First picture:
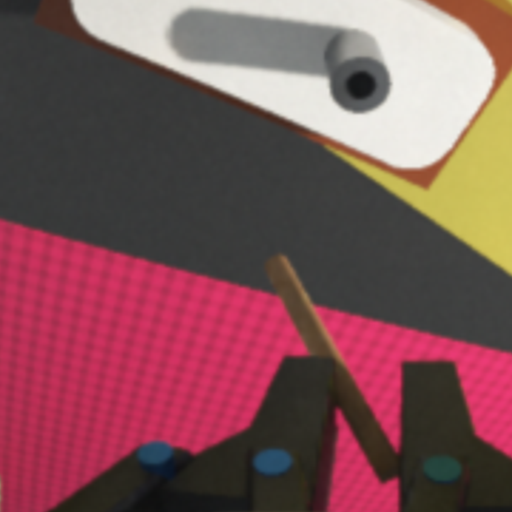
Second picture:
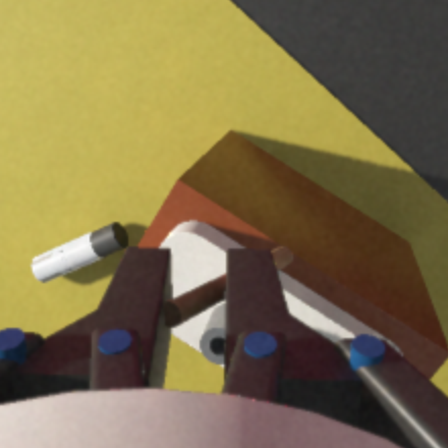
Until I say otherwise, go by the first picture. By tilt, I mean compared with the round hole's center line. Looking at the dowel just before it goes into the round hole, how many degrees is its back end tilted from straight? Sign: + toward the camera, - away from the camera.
-8°
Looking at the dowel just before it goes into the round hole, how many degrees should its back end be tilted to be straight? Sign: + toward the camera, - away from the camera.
+8°
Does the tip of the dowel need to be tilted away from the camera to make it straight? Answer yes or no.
yes
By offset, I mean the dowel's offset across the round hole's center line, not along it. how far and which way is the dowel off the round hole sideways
18.7 mm left
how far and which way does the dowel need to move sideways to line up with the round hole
18.7 mm right
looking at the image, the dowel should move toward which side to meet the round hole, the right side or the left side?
the right side
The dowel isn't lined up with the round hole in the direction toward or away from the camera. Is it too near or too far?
Too far
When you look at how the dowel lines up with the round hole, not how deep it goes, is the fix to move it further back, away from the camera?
No
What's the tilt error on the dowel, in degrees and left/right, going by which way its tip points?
19° left
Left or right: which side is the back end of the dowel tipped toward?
Right
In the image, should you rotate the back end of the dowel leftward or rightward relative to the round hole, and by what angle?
Leftward, 19°
